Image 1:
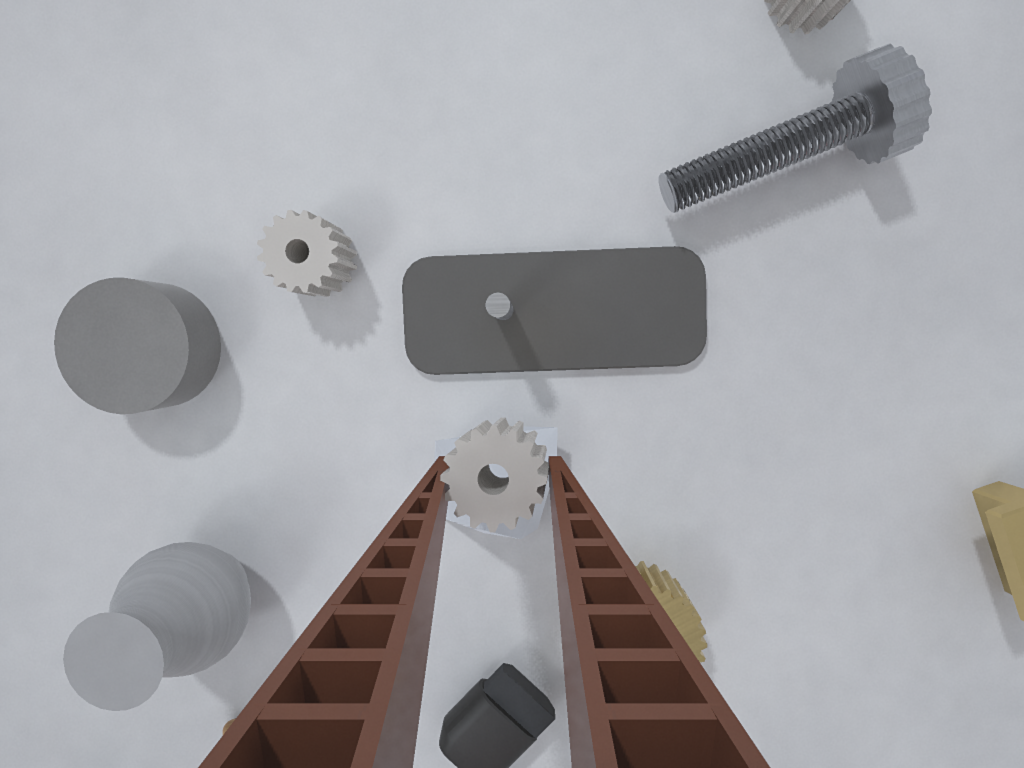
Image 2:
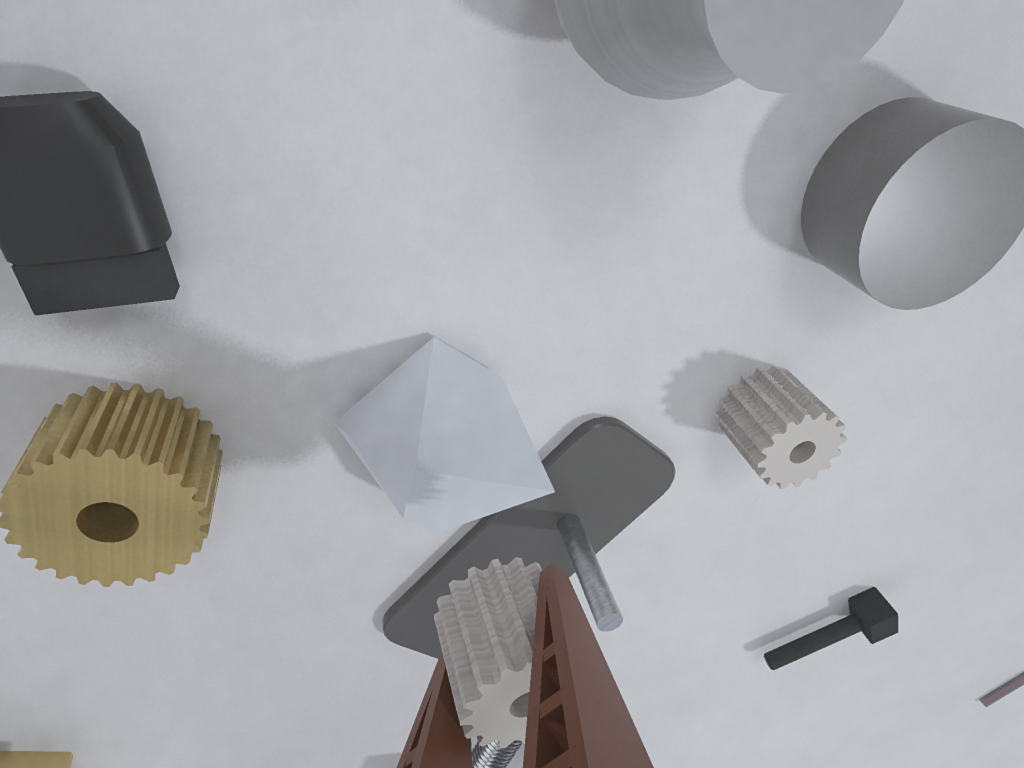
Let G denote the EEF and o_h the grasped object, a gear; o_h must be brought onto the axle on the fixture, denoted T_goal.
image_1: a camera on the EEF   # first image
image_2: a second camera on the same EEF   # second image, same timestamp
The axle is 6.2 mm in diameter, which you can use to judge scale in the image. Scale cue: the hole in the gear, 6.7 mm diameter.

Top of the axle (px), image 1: (497, 305)
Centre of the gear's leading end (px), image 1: (502, 463)
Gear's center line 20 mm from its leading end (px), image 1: (493, 478)
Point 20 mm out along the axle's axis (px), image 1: (493, 300)
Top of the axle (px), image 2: (610, 622)
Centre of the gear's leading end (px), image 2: (494, 602)
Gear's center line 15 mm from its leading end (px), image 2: (518, 673)
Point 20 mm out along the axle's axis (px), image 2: (644, 705)
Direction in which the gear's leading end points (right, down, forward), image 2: [-0.29, -0.52, 0.80]
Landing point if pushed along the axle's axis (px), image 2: (484, 564)
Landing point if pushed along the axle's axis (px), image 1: (504, 457)
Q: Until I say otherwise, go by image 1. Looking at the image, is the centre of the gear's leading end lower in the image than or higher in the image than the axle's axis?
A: Lower
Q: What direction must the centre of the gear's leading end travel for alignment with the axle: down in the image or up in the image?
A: Up
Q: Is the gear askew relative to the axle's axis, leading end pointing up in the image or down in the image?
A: Down
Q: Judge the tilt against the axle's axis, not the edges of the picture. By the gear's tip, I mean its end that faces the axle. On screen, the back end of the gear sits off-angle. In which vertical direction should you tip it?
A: Down
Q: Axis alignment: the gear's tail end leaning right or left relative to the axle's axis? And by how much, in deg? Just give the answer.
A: Left, 3 degrees
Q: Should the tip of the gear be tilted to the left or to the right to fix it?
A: The tip should be tilted to the left.
